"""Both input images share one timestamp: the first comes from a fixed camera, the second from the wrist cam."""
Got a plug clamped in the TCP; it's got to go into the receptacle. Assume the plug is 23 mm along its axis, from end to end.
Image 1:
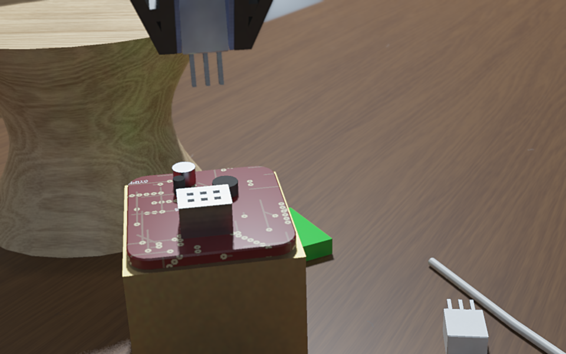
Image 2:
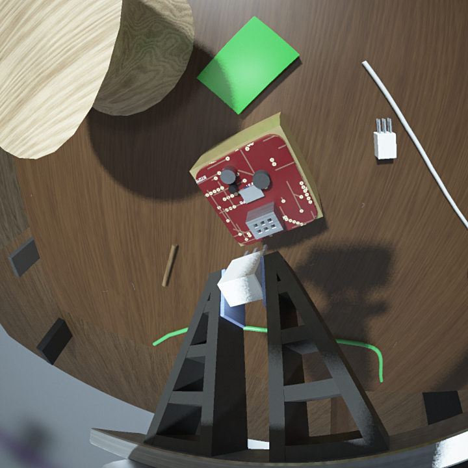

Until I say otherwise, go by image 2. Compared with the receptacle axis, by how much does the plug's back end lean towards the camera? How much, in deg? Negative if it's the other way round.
13
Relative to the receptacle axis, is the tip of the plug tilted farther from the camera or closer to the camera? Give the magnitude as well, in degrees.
13° farther
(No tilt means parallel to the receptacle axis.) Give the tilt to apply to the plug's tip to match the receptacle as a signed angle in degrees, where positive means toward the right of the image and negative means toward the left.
-8°
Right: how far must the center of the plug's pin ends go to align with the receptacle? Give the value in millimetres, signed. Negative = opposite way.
1
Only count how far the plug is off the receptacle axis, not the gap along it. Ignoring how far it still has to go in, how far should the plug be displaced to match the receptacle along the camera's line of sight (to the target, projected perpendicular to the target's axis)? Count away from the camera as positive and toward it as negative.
+8 mm
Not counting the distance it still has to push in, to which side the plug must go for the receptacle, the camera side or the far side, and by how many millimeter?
To the far side, 8 mm.
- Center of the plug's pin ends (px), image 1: (207, 85)
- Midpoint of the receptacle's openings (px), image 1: (203, 196)
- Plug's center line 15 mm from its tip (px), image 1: (202, 25)
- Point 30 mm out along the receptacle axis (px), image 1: (196, 89)
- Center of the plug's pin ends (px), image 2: (258, 253)
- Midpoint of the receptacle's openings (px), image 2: (264, 226)
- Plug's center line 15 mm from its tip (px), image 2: (248, 276)
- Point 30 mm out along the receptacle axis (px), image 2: (259, 274)
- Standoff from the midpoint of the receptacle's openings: 28 mm
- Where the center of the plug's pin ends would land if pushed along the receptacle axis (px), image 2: (263, 210)
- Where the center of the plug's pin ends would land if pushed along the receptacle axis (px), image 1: (214, 182)
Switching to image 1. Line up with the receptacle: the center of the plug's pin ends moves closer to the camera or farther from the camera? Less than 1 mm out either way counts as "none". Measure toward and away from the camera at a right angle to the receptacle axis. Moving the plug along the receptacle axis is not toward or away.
Closer
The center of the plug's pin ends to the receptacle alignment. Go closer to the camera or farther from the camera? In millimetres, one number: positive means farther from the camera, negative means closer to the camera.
-8
